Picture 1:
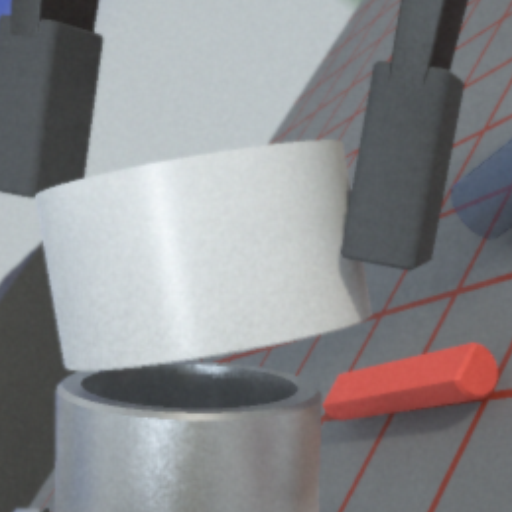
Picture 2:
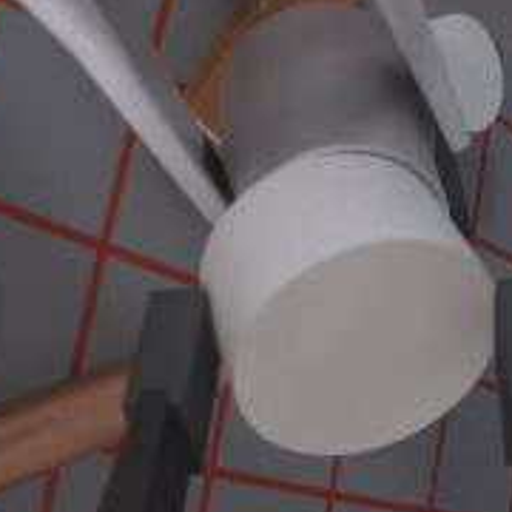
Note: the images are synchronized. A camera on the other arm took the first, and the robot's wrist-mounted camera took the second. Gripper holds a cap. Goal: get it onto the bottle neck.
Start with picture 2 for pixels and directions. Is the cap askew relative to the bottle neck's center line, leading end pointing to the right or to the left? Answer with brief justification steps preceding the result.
Leading end at (324, 263)
20 mm back along its center line: (361, 335)
If it were straight, that would be at (336, 340)
The difference has a component of 25.9 px to the right
At about 6.24 px/mm, that's 25.9 / 6.24 = 4.2 mm
Its back end leans asin(4.2 / 20) = 12° that way, so its leading end points to the left
So: left
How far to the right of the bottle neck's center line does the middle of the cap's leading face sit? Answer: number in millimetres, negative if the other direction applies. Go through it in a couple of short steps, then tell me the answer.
Leading end at (324, 263), bottle neck at (345, 238)
Gap along the axis ≈ 7.0 mm
Pushed straight on, it lands at (320, 239)
Its miss has a component of 24.4 px to the left
Scale that way ≈ 5.55 px/mm
Offset = 24.4 / 5.55 = 4.4 mm
So: -4.4
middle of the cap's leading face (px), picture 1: (217, 340)
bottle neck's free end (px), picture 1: (189, 384)
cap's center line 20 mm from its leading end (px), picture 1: (194, 204)
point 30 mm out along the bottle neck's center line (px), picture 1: (194, 180)
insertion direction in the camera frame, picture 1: [-0.02, 1.00, 0.10]
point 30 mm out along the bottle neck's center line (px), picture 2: (366, 352)
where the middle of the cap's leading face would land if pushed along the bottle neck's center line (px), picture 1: (216, 387)
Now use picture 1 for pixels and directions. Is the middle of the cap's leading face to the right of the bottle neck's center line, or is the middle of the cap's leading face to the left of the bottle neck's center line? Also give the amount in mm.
right, 4.0 mm
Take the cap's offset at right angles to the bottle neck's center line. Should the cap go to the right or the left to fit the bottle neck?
It should go to the left.
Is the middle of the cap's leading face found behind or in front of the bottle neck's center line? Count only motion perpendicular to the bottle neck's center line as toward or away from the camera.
in front
